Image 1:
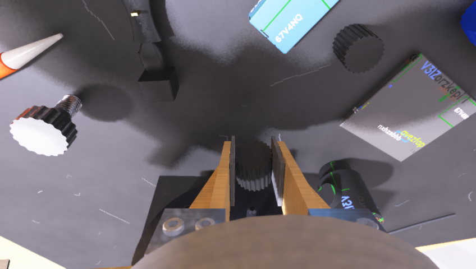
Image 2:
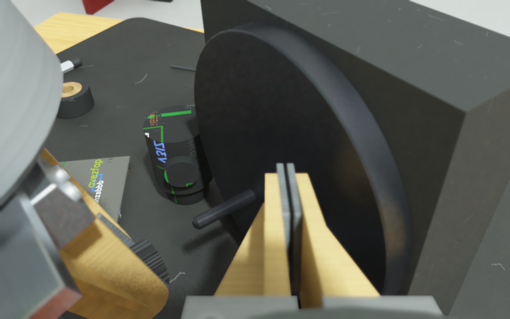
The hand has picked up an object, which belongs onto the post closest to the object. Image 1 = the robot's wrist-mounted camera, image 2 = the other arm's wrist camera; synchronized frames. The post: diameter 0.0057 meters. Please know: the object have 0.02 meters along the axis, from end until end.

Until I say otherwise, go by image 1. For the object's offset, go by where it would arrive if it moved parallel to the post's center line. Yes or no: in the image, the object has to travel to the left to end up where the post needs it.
No
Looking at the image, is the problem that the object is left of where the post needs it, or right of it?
It's left of it.
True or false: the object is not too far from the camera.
False
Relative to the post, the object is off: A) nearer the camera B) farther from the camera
B
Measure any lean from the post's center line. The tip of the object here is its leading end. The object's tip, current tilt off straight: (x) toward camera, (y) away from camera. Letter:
y
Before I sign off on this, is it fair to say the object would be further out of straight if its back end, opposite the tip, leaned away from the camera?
No
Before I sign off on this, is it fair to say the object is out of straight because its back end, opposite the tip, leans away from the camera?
No
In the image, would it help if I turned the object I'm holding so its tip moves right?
No
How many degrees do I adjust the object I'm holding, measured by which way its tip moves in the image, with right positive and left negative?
-7°
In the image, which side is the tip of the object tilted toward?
Right
